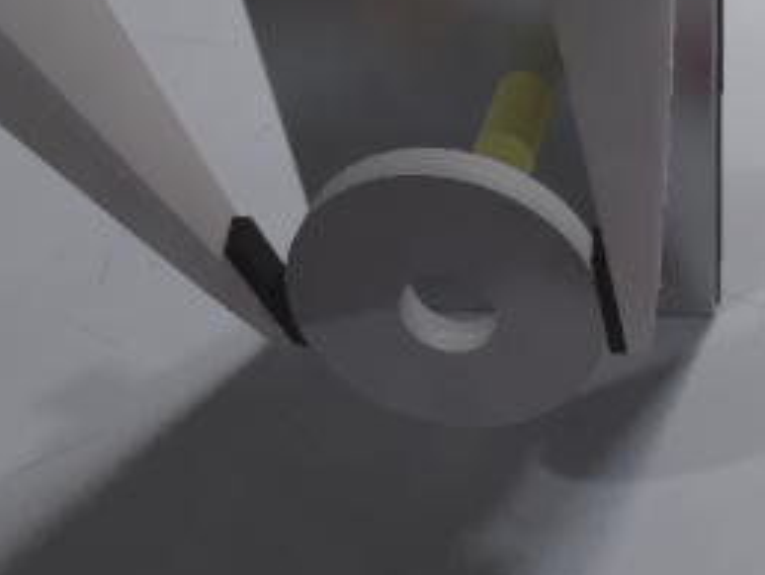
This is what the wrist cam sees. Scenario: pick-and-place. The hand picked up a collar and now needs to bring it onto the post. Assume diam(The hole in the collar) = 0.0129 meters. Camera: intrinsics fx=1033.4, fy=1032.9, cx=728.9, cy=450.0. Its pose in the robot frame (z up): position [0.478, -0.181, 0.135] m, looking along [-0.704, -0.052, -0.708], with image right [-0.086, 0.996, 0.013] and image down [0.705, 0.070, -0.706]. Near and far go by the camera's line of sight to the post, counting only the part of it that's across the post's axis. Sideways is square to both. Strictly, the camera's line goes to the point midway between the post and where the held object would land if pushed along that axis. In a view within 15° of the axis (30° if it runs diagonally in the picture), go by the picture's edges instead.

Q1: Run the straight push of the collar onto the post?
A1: Yes. It's lined up and straight, so push it straight on.
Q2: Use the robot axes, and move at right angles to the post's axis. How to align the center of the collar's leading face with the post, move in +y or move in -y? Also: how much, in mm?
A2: -y, 0.2 mm
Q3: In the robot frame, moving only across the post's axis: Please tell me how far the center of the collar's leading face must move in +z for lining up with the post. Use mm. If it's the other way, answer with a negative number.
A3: -0.8
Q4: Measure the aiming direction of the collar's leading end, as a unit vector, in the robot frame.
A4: [-1.00, -0.09, 0.00]
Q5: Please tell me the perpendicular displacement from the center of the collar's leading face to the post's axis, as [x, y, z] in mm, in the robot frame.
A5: [0.0, -0.2, -0.8]
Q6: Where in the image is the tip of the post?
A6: (503, 159)
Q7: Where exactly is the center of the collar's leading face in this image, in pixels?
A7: (457, 285)
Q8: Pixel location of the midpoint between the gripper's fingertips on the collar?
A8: (463, 334)
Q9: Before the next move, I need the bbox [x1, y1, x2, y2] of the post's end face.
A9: [472, 132, 533, 186]
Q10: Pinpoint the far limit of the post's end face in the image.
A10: (494, 183)
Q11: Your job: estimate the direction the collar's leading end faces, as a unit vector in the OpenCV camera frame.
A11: [0.00, -0.71, 0.71]
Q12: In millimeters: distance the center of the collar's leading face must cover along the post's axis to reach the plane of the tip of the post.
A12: 35.4 mm
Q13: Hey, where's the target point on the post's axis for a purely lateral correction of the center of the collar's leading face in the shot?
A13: (457, 289)
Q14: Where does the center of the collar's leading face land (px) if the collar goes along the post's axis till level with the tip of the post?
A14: (503, 155)
